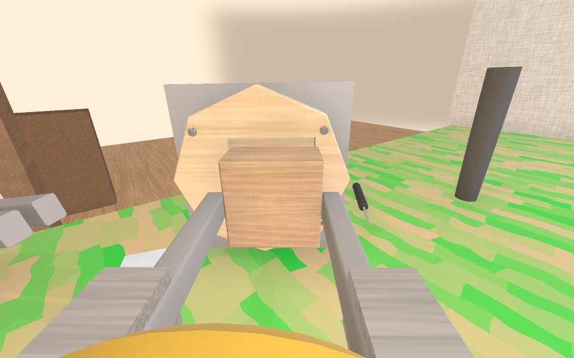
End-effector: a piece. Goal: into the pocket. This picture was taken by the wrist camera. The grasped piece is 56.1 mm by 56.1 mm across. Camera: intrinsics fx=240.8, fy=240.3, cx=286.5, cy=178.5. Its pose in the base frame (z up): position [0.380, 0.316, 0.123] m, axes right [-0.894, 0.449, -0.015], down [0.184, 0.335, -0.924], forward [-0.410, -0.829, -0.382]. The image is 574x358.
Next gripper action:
Move the piece 0.0028 m left and 0.0028 m to the near side. Then push it straight in.

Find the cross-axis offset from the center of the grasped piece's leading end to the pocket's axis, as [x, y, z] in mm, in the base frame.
[2.0, -1.0, 3.3]

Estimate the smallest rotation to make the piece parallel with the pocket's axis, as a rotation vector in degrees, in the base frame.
[0, 0, 0]

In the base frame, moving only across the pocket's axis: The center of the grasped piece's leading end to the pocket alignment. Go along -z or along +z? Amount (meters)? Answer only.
0.0033 m +z

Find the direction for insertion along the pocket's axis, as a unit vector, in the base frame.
[-0.46, -0.89, 0.00]

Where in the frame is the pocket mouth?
[272, 178]

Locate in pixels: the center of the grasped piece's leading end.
[275, 185]

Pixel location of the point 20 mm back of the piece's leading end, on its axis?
[273, 198]

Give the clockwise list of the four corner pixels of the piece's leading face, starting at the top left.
[233, 148], [316, 147], [313, 219], [240, 219]

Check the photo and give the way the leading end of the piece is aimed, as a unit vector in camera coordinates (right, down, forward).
[0.02, -0.38, 0.92]

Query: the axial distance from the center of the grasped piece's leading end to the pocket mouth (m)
0.0049
